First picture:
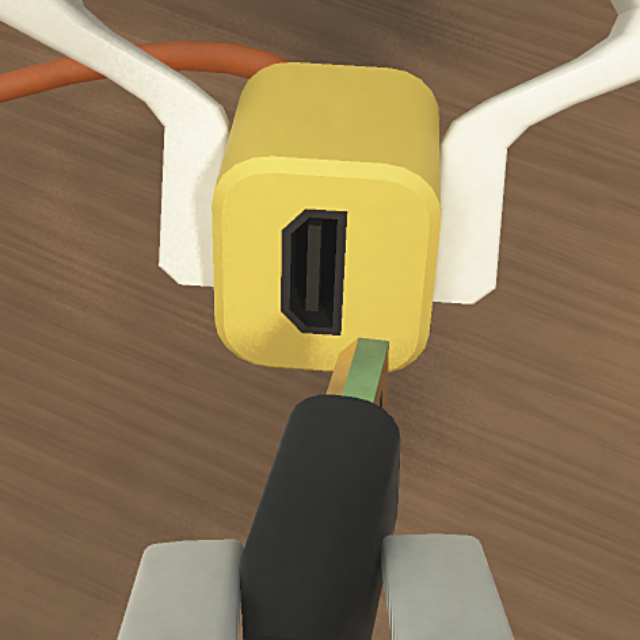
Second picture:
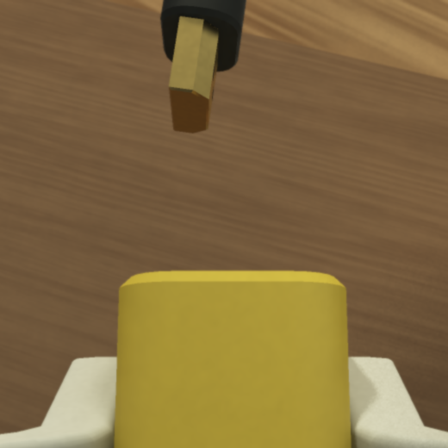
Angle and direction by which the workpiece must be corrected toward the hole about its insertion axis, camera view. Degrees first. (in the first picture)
2° clockwise
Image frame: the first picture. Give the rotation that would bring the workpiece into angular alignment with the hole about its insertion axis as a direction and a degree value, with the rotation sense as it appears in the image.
clockwise 2 deg
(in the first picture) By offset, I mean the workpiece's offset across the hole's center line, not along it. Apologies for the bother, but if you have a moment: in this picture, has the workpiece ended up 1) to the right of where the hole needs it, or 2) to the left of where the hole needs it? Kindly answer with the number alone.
1
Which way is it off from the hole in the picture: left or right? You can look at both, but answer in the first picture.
Right
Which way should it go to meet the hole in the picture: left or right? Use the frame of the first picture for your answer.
Left
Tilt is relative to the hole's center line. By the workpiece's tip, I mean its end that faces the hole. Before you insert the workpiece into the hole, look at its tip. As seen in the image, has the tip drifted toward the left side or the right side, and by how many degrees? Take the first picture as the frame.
The right side, 8 degrees
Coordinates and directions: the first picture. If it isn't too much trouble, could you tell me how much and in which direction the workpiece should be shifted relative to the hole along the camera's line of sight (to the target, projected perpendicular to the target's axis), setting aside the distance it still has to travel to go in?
1.6 mm away from the camera
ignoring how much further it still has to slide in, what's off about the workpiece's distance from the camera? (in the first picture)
it's too close
